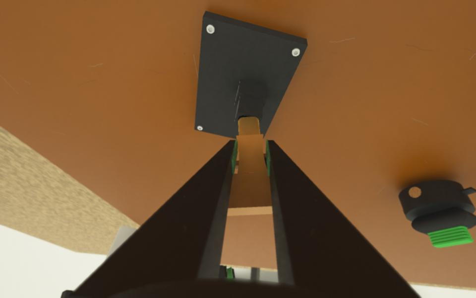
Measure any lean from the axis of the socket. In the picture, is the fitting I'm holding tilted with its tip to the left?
Yes
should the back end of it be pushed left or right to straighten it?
left
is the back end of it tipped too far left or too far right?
right
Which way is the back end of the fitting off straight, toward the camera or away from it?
Away from the camera, by 2°.
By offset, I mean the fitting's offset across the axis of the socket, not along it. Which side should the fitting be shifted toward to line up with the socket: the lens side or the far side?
the far side
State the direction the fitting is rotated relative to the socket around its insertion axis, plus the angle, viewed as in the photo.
counterclockwise, 15°
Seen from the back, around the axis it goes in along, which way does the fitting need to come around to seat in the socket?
Clockwise
